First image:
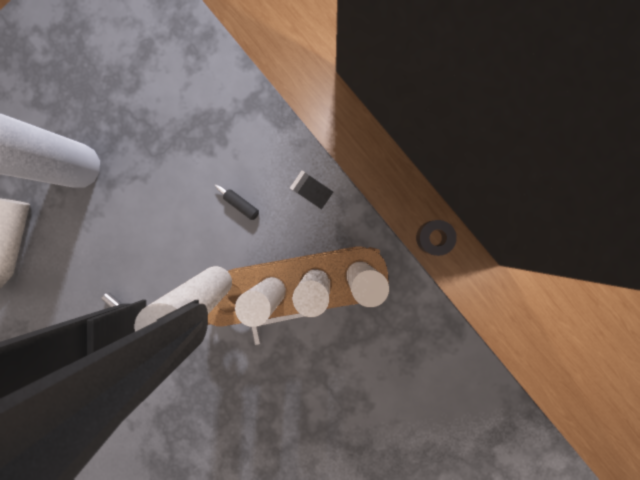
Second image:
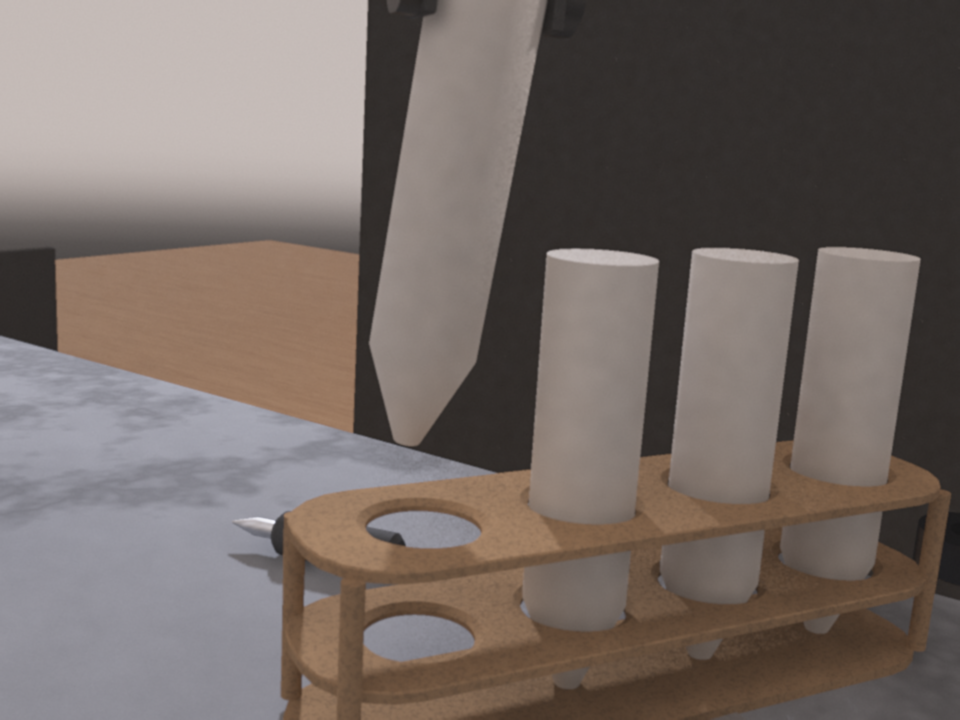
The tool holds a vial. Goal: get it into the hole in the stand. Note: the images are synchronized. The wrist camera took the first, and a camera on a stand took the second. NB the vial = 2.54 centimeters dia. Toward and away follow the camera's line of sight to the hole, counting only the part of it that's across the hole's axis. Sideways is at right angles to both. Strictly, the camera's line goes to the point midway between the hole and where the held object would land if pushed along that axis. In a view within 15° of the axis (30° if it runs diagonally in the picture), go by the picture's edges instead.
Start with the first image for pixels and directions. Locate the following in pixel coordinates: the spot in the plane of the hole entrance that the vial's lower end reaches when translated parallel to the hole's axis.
[229, 273]
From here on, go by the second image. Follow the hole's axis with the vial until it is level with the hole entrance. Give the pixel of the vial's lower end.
[404, 484]
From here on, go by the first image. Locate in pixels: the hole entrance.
[228, 299]
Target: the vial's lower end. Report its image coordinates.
[224, 275]
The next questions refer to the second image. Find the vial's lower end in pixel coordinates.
[406, 440]
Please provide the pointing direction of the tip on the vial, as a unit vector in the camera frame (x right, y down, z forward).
[-0.19, 0.94, 0.29]
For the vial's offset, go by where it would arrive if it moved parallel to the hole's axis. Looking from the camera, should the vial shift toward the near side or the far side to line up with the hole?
Near side
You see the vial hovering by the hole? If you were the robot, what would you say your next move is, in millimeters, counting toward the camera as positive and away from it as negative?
+23.6 mm
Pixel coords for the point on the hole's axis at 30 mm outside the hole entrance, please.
[430, 391]
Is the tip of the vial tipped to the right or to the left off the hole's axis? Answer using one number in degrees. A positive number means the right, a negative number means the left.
-7
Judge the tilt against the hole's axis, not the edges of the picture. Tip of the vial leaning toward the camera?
No
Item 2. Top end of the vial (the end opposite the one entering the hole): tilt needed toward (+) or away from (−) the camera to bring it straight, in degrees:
-4°
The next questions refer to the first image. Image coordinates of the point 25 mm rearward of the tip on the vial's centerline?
[215, 282]
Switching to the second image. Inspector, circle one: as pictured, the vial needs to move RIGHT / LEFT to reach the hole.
Right
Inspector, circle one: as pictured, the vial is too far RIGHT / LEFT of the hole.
Left
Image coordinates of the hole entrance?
[424, 521]
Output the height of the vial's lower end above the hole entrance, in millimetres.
11.2
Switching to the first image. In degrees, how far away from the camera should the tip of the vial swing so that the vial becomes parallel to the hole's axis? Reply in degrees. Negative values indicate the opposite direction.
-3
